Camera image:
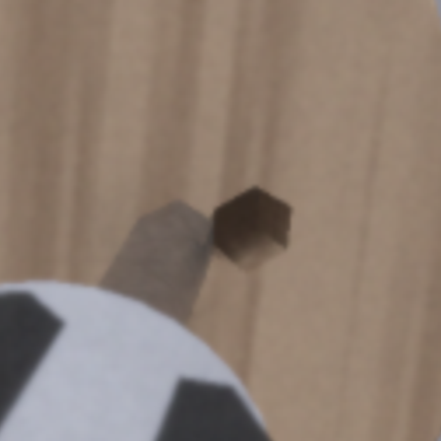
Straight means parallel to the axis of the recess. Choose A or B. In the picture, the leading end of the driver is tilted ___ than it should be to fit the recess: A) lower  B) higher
A

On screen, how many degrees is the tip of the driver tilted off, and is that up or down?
2°, down

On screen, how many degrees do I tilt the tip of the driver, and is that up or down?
2°, up

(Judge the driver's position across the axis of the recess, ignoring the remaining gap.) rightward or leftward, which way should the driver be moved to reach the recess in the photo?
rightward

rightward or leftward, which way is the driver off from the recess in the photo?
leftward

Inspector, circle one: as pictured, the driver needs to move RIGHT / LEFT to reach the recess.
Right

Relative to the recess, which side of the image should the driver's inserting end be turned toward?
Left
